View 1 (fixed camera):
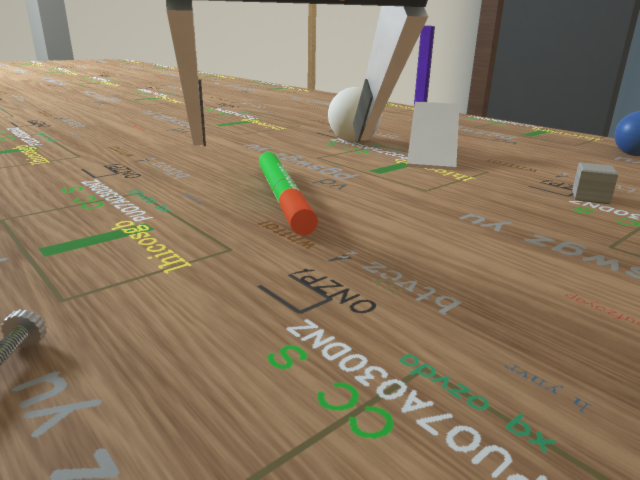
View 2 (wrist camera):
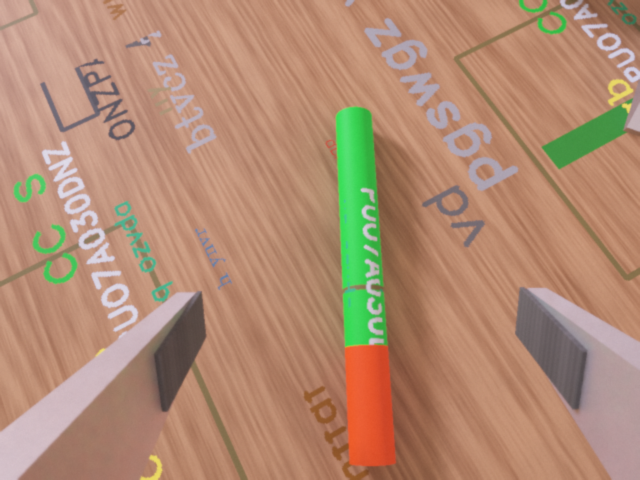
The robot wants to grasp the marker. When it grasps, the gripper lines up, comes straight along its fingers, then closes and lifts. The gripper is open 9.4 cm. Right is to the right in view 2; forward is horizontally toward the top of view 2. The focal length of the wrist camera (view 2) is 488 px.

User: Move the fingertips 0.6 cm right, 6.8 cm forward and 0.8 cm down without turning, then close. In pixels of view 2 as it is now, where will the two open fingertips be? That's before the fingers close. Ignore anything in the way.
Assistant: [240, 131] and [502, 125]

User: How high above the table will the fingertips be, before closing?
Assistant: 4.2 cm

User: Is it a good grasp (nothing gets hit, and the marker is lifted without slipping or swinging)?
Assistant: No

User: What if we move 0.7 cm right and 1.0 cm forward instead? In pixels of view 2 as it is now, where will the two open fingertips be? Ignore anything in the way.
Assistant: [227, 283] and [534, 279]

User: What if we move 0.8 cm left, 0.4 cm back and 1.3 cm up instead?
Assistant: [161, 321] and [503, 317]

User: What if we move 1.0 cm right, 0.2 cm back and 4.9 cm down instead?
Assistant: [259, 338] and [498, 336]

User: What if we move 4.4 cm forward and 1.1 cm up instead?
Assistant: [205, 167] and [511, 161]

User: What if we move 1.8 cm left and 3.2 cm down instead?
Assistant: [179, 329] and [437, 326]

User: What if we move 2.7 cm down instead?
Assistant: [223, 327] and [490, 324]
